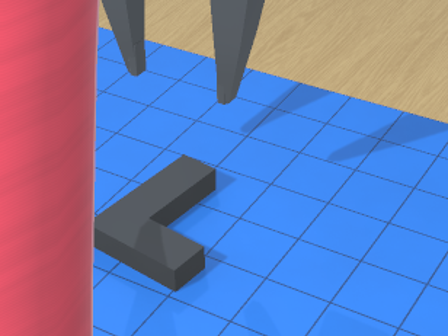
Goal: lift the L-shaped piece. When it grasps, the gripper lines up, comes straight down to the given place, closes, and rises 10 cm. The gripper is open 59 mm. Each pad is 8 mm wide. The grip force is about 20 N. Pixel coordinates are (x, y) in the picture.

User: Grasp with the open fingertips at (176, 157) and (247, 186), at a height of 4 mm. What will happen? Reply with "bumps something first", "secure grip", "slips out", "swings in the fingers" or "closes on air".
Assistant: closes on air
